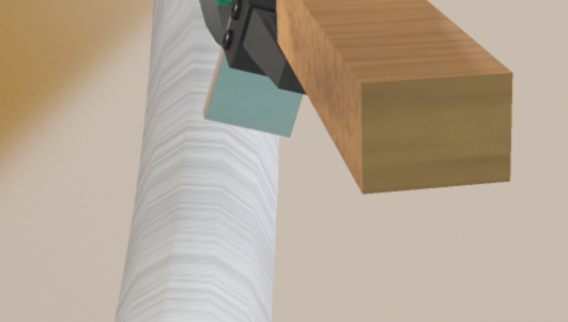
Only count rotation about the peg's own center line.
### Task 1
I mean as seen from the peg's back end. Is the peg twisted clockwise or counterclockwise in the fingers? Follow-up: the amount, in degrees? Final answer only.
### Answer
Clockwise, 17 degrees
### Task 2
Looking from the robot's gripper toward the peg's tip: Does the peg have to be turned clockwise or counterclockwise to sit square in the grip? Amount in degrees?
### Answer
Counterclockwise, 17 degrees
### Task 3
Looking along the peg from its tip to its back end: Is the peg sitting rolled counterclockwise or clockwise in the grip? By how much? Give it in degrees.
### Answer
Counterclockwise, 17 degrees
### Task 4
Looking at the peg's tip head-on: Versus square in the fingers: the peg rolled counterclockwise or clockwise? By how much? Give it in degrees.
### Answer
Counterclockwise, 17 degrees
